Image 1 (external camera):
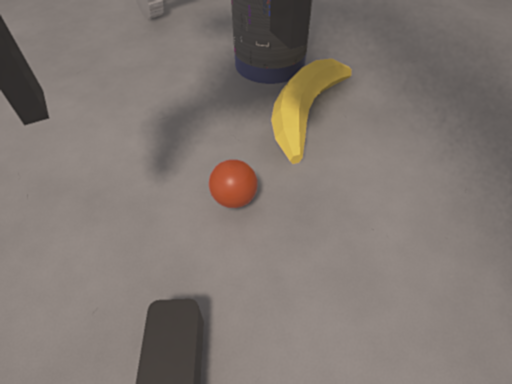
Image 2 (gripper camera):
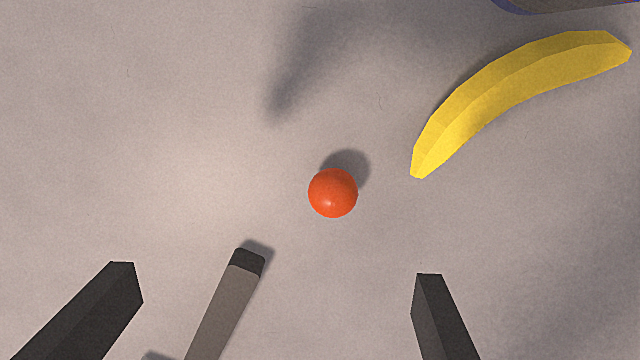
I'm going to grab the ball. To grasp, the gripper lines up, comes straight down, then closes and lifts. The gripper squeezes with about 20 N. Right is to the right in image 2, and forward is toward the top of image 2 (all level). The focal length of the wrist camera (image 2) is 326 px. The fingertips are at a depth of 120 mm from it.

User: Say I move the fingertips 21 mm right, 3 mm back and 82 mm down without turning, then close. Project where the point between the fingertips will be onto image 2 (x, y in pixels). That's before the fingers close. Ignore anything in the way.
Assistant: (333, 197)

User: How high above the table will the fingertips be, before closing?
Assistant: 18 mm

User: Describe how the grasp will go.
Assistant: It's held firmly, and lifts cleanly.

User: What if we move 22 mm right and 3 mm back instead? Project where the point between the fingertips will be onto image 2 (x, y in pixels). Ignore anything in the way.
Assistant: (334, 296)

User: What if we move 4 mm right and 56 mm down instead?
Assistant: (299, 213)

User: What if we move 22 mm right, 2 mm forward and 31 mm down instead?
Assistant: (333, 237)

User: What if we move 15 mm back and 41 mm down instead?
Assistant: (290, 255)
